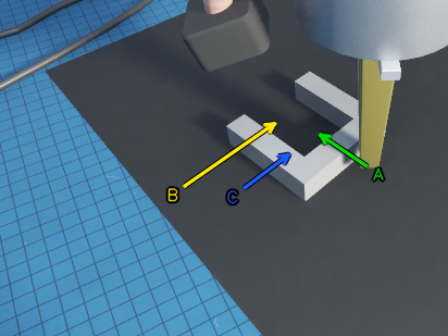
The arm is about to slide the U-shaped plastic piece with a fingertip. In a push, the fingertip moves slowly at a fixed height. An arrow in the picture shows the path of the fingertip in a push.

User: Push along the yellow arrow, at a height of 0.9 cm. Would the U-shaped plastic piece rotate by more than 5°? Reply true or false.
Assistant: true
